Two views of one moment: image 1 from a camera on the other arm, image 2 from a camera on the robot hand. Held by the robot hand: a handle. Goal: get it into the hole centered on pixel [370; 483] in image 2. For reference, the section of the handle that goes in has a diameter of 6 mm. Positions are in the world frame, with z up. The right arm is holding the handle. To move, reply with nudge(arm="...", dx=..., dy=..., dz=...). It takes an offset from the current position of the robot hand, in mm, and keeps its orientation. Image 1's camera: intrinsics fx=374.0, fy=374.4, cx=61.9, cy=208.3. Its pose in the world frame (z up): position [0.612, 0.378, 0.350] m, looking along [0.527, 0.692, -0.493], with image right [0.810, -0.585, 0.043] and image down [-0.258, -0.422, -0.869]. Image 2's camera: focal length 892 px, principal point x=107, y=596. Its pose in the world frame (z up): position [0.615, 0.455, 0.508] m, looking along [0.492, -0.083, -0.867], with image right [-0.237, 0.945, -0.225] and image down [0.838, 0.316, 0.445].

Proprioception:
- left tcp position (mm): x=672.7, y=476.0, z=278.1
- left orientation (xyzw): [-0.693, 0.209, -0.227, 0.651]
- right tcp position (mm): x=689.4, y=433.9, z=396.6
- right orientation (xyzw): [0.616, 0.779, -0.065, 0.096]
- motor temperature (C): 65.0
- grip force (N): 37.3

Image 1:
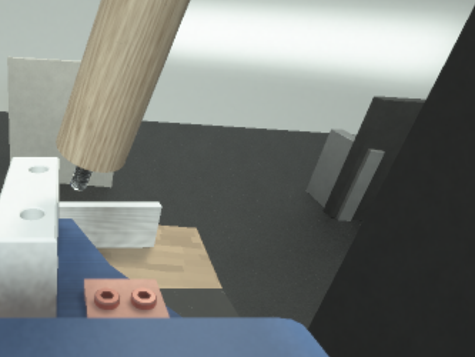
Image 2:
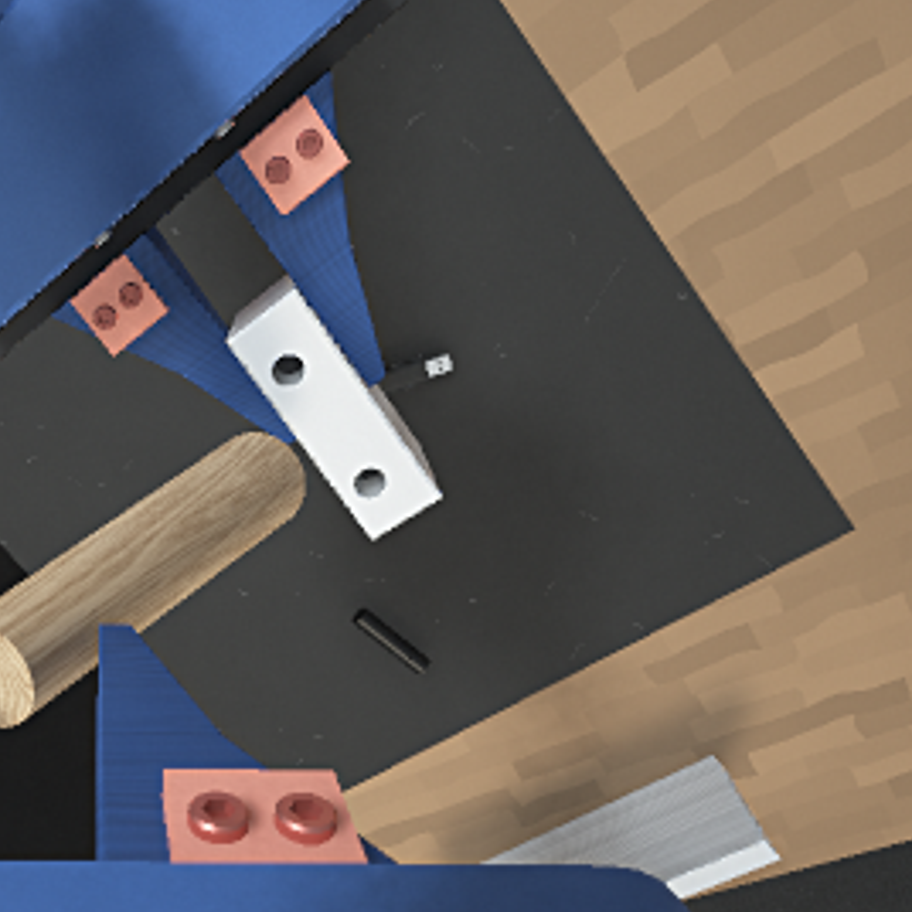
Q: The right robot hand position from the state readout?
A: x=689.4, y=433.9, z=396.6
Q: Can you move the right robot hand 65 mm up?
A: nudge(arm="right", dx=0.0, dy=0.0, dz=65.0)
